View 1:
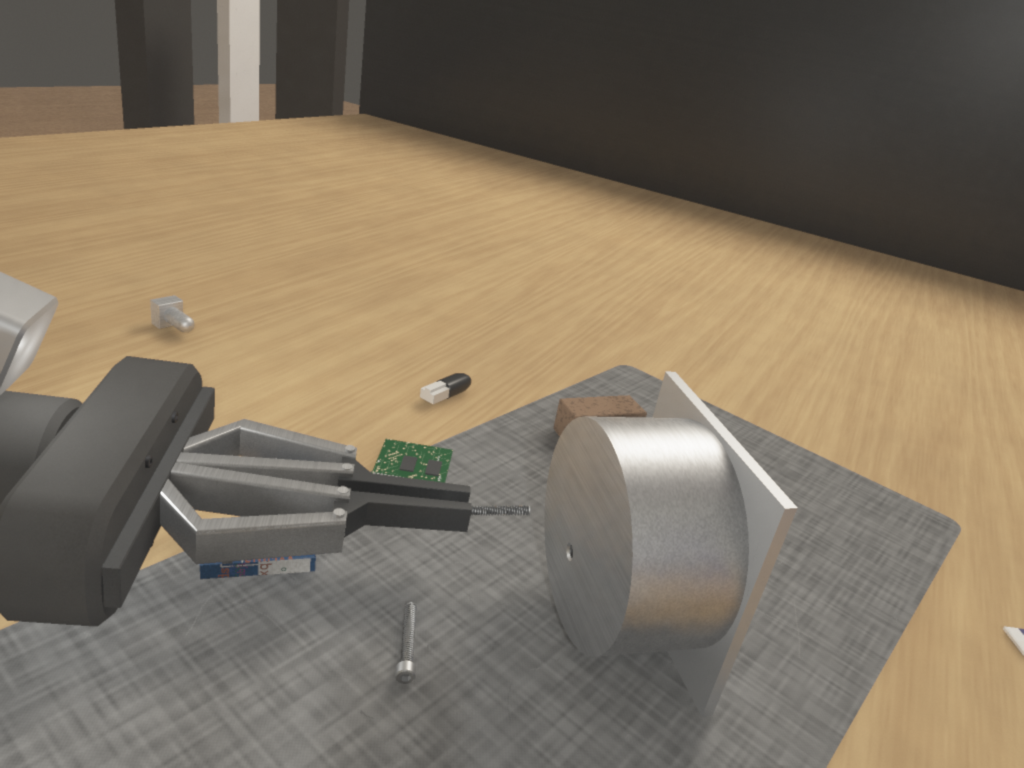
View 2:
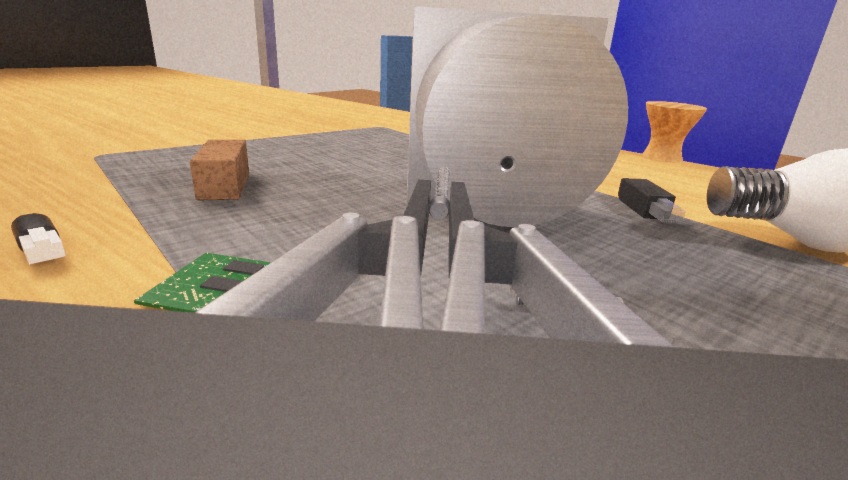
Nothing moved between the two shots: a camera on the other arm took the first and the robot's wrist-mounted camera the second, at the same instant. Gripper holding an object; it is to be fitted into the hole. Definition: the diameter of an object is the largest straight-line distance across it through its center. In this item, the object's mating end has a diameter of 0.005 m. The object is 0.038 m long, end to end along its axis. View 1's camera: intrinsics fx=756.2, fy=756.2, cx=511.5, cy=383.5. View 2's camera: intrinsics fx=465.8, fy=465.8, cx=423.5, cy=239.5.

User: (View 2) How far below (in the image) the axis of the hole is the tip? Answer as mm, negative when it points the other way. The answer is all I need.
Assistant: 0.3
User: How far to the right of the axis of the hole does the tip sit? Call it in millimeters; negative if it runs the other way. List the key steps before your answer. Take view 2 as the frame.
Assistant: Tip at (444, 171), hole at (507, 163)
Gap along the axis ≈ 9.0 mm
Pushed straight in, it lands at (441, 166)
Its miss has a component of 66.3 px to the left
Scale that way ≈ 2.15 px/mm
Offset = 66.3 / 2.15 = 30.8 mm
So: -30.8
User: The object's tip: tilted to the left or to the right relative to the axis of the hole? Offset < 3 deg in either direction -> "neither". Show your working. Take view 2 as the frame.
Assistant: Tip at (444, 171)
30 mm back along its center line: (440, 201)
If it were straight, that would be at (454, 193)
The difference has a component of 13.5 px to the left
At about 2.59 px/mm, that's 13.5 / 2.59 = 5.2 mm
Its rear end leans asin(5.2 / 30) = 10° that way, so its tip points to the right
So: Right
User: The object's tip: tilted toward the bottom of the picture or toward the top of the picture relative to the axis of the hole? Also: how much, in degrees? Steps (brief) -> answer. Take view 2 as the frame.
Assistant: Tip at (444, 171)
30 mm back along its center line: (440, 201)
If it were straight, that would be at (454, 193)
The difference has a component of 8.3 px toward the bottom of the picture
At about 2.48 px/mm, that's 8.3 / 2.48 = 3.3 mm
Its rear end leans asin(3.3 / 30) = 6° that way, so its tip points toward the top of the picture
So: 6 deg up
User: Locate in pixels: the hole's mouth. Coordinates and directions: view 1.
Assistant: (569, 551)
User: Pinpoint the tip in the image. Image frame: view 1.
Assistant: (529, 510)
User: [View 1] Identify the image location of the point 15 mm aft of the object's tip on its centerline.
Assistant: (496, 510)
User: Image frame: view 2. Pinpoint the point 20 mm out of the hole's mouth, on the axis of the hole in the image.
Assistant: (519, 176)
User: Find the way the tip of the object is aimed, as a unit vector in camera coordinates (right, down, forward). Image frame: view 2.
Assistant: [0.09, -0.51, 0.85]
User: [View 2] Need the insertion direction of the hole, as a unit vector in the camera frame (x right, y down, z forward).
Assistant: [-0.09, -0.41, 0.91]
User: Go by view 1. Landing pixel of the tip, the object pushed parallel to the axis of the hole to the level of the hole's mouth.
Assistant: (548, 509)
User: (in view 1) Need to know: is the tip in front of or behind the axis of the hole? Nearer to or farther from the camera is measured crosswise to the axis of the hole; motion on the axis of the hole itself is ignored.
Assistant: Behind
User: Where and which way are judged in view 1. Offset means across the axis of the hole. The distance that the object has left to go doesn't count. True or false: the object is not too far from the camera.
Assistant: False
